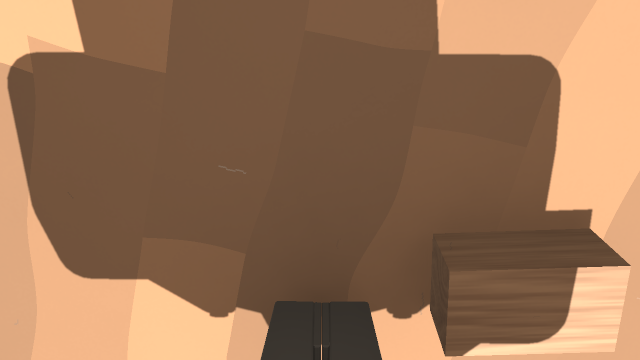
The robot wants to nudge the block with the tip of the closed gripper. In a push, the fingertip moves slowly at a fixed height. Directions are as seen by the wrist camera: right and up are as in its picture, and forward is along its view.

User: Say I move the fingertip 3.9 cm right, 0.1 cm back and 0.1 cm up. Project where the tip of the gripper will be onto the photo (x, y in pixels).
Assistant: [492, 333]

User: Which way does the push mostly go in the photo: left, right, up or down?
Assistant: right

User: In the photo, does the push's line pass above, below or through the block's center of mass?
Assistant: Below it

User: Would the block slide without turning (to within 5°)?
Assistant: No
